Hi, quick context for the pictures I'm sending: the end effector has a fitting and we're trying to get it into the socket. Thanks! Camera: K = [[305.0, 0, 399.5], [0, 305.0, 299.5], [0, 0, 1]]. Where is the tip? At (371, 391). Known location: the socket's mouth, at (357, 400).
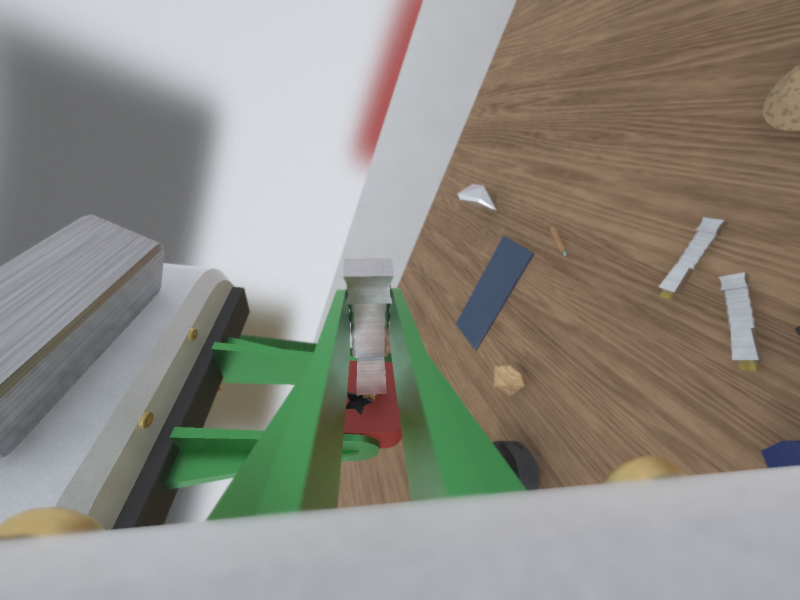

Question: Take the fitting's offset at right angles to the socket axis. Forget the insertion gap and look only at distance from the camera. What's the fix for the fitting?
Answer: Move it toward the camera.

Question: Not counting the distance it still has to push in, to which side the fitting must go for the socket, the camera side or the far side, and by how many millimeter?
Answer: To the camera side, 3.7 mm.

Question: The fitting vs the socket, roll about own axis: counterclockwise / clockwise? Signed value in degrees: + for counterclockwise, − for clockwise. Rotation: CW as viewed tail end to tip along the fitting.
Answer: 4.3

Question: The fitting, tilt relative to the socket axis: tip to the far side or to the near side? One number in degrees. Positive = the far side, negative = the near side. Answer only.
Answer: -1.5

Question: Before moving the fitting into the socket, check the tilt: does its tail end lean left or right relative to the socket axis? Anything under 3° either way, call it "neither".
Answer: neither

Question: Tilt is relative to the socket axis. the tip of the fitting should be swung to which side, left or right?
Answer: left
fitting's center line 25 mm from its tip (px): (370, 355)
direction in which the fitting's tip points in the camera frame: [-0.05, 0.72, 0.69]

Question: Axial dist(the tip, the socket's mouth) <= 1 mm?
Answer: yes
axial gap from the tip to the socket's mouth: 0.3 mm
